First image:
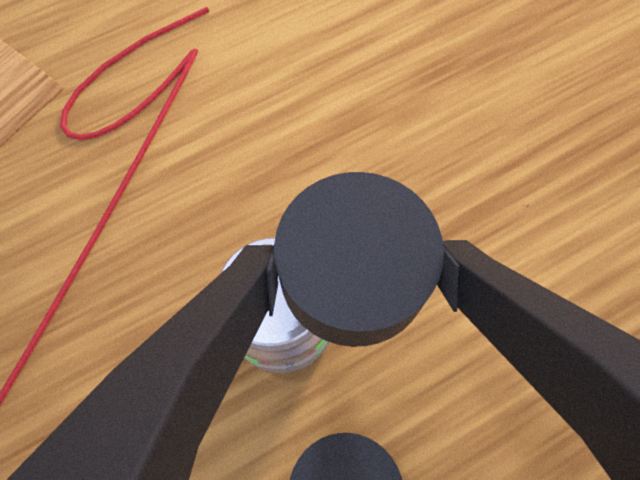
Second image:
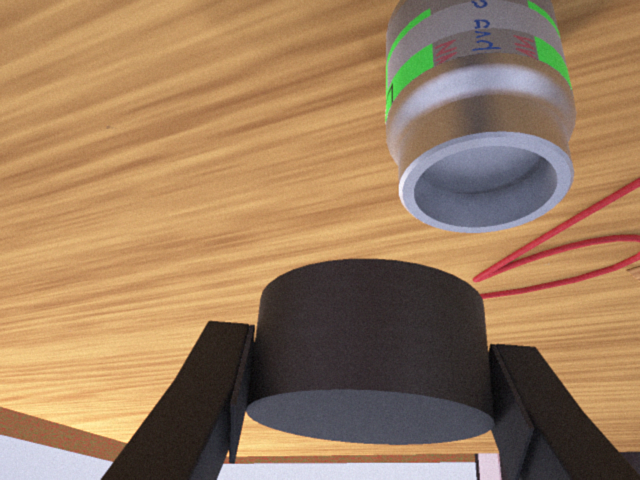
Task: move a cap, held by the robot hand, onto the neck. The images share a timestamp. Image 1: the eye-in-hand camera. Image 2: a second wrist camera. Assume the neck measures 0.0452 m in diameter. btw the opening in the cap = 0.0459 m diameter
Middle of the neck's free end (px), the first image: (271, 289)
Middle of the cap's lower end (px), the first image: (354, 272)
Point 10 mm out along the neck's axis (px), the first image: (269, 282)
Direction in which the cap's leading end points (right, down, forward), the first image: [0.01, 0.35, 0.94]
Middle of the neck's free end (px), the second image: (483, 191)
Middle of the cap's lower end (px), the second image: (369, 309)
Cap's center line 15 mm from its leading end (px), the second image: (368, 375)
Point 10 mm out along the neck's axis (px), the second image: (486, 222)
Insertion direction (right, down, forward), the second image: [0.07, -0.86, 0.50]
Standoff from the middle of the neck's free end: 40 mm
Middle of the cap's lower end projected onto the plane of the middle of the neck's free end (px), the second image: (372, 168)
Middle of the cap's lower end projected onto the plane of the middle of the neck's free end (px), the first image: (348, 301)
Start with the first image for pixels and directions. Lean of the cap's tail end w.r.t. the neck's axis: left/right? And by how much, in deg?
0 deg
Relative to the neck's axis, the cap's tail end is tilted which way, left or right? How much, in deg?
0 deg
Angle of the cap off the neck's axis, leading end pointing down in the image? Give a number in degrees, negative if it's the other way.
1
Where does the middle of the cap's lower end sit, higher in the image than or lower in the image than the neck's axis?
Lower
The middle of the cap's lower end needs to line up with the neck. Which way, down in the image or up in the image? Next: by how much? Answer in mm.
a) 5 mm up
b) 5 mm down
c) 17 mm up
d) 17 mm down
a
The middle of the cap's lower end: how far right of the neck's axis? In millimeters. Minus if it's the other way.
31
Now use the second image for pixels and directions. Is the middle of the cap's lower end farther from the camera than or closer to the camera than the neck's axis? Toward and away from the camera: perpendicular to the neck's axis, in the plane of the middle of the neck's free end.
Closer
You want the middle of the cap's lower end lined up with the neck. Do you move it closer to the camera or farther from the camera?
Farther
